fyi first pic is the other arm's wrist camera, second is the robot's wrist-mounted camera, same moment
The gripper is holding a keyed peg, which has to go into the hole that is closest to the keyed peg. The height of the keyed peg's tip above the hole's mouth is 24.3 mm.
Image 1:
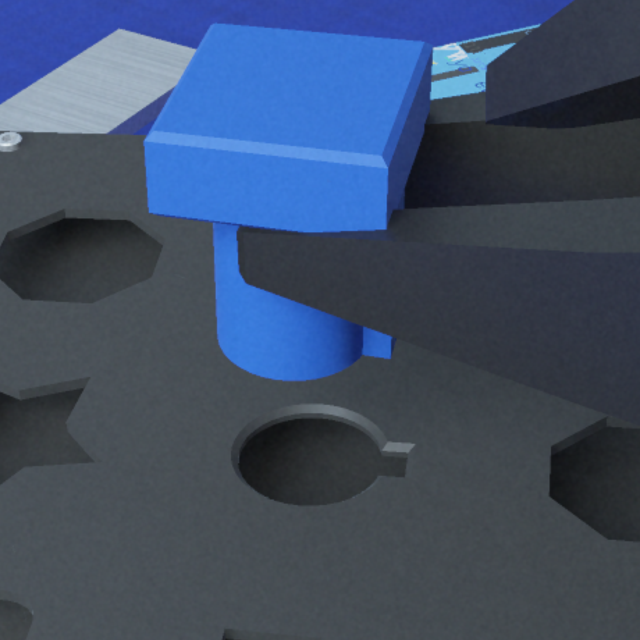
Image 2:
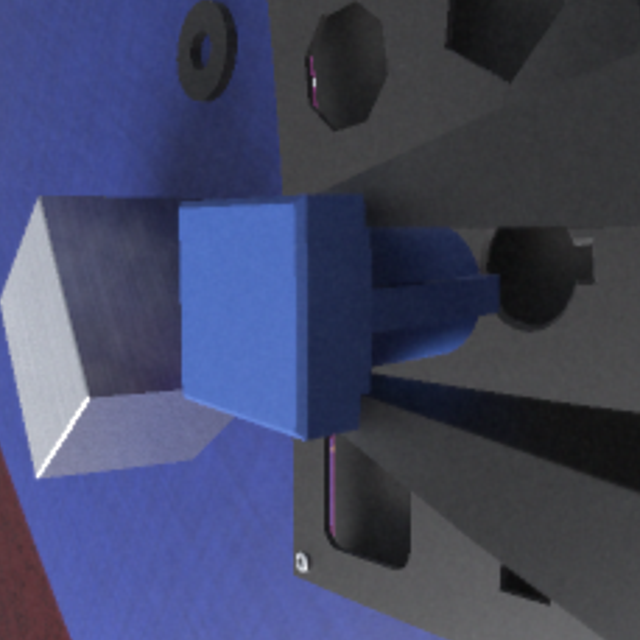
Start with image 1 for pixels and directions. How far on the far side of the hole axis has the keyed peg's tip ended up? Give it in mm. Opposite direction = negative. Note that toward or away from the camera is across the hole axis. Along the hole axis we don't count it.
-2.6
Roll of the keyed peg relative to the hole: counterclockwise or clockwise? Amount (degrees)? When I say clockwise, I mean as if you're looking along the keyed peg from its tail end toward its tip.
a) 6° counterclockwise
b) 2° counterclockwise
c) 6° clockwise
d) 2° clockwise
c
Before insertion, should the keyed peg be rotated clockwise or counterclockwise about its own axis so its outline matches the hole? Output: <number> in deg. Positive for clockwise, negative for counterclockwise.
-6
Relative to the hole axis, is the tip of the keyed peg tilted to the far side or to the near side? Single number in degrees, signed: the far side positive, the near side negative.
2
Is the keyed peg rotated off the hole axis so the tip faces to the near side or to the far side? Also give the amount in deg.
2° to the far side
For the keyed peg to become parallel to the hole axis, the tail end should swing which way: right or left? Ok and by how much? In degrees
1° left
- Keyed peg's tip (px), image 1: (293, 332)
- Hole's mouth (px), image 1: (309, 453)
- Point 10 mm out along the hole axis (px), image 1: (308, 400)
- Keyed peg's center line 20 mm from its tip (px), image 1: (293, 213)
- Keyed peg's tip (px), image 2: (432, 289)
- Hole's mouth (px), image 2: (527, 266)
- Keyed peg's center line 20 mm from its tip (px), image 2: (341, 299)
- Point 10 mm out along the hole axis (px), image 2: (492, 268)
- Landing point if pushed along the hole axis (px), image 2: (522, 283)
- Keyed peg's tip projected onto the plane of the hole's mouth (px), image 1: (298, 464)
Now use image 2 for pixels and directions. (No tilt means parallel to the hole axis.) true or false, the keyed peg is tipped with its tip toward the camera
false
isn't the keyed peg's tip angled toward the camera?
no
